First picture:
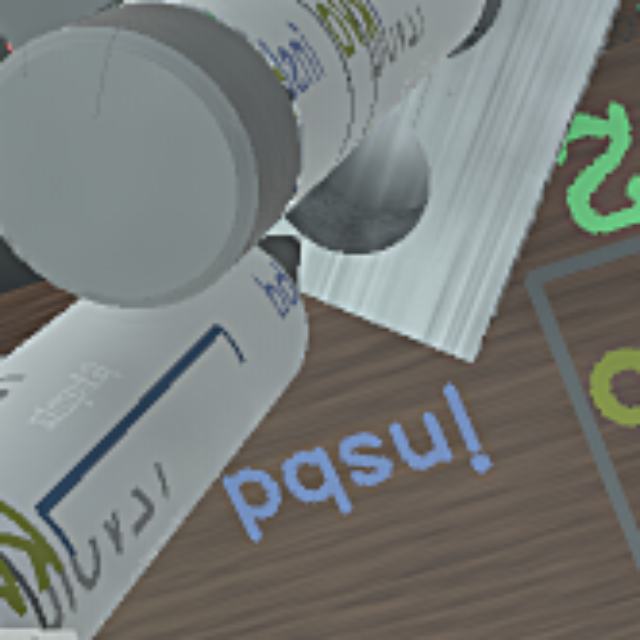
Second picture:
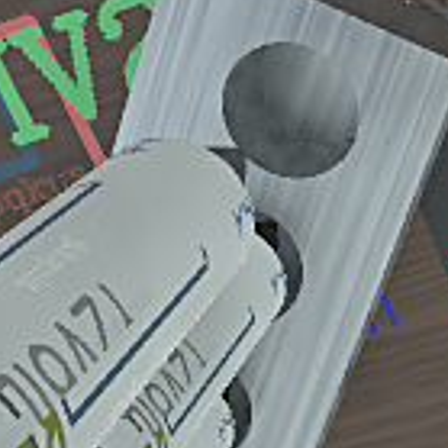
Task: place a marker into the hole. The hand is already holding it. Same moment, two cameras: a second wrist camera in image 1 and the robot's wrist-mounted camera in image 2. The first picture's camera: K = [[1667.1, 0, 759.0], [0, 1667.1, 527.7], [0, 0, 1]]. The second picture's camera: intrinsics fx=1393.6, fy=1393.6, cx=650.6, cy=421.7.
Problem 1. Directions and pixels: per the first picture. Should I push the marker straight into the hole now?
Yes. It's lined up and straight, so guide it straight in.
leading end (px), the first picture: (292, 242)
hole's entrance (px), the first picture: (348, 175)
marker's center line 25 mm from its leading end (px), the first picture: (222, 313)
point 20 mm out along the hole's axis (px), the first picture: (309, 216)
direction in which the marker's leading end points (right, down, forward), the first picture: [0.01, -0.42, 0.91]
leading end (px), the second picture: (239, 153)
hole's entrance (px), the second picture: (290, 111)
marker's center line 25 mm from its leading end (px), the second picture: (181, 209)
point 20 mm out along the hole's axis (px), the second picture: (255, 144)
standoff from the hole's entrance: 27.9 mm
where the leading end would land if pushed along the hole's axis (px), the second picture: (290, 106)
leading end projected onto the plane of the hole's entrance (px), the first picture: (349, 182)
